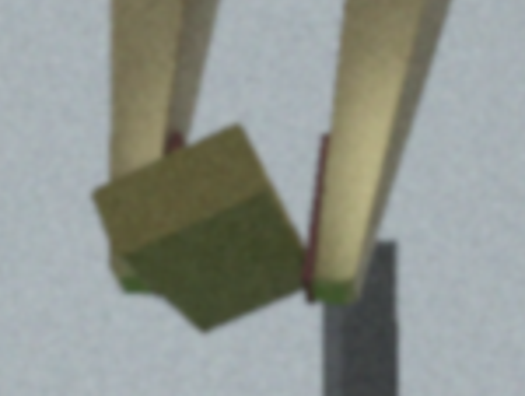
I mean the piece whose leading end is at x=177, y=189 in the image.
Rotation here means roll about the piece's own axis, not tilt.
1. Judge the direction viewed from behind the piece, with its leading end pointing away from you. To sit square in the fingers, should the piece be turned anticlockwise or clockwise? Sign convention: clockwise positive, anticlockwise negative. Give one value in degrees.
-27
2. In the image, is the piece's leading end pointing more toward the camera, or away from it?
Toward
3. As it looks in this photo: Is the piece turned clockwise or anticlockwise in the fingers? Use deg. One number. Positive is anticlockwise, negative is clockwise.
+27
